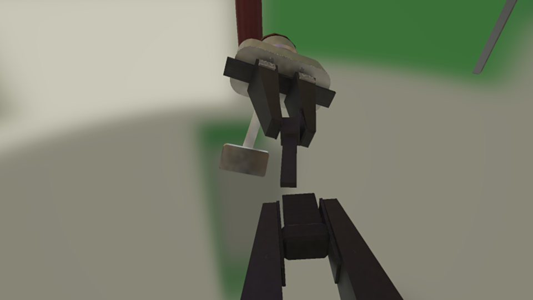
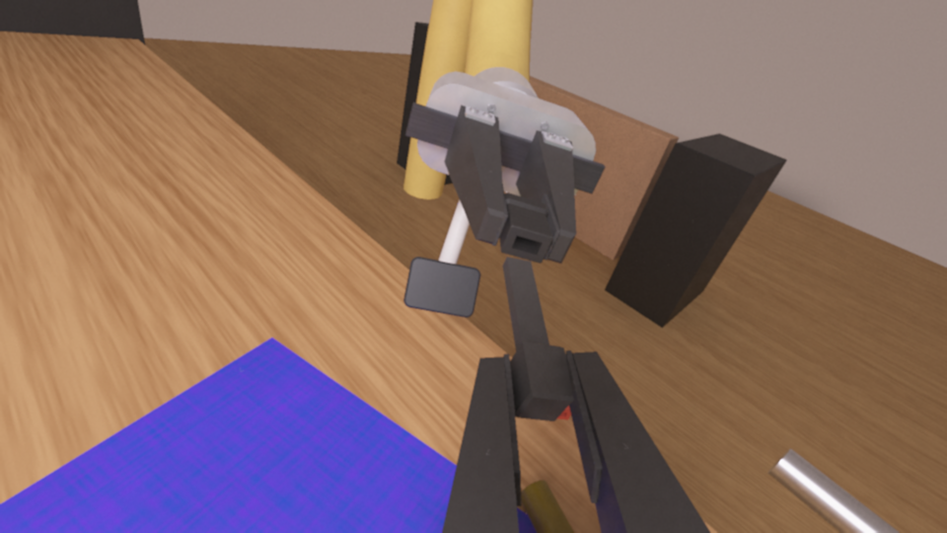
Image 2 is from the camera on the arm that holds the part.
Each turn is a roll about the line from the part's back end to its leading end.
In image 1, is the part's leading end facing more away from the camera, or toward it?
toward
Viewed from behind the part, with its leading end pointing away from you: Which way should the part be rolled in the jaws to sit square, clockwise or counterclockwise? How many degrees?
22° counterclockwise
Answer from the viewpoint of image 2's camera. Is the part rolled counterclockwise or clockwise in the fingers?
clockwise
